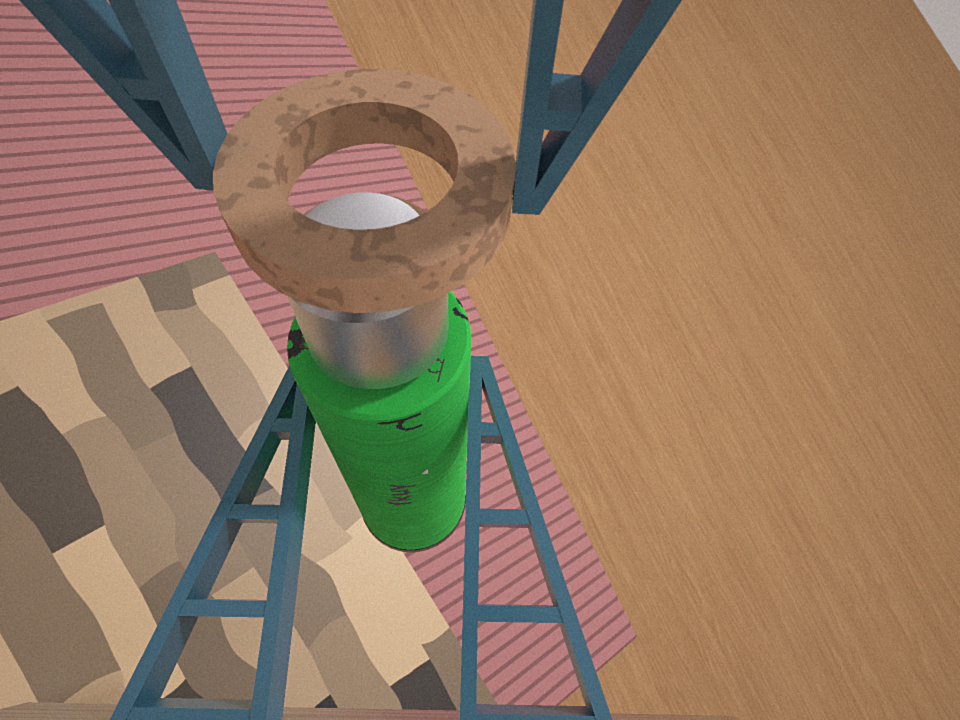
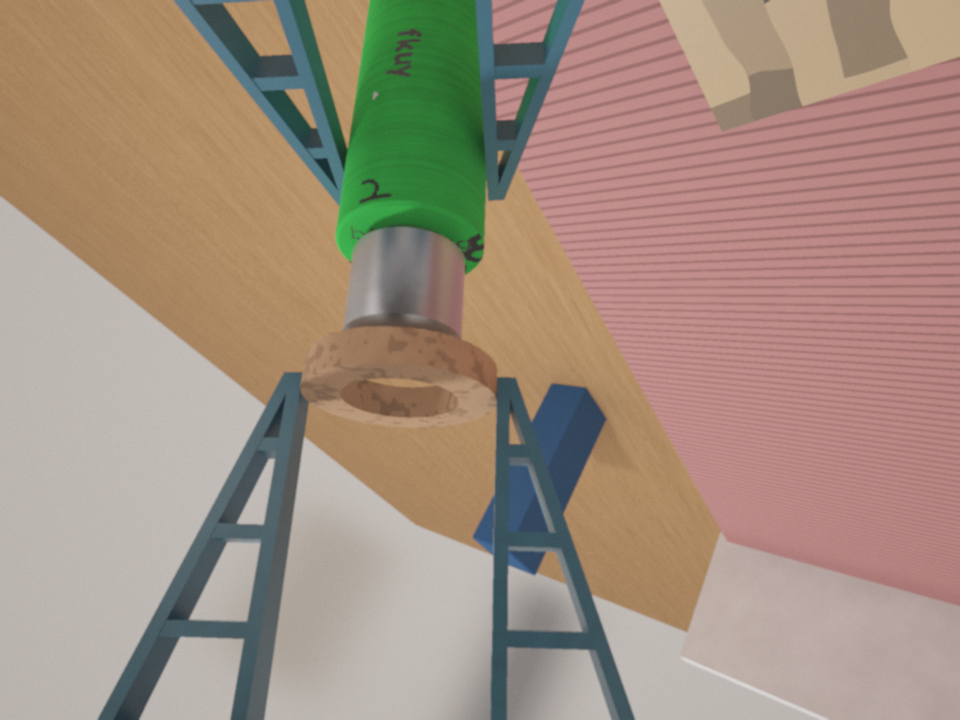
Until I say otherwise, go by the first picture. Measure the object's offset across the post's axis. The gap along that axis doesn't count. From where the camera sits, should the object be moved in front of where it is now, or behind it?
in front

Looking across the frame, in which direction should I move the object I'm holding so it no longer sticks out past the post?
To the left.

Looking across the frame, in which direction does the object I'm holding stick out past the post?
To the right.

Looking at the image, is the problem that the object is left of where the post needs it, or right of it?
It's right of it.
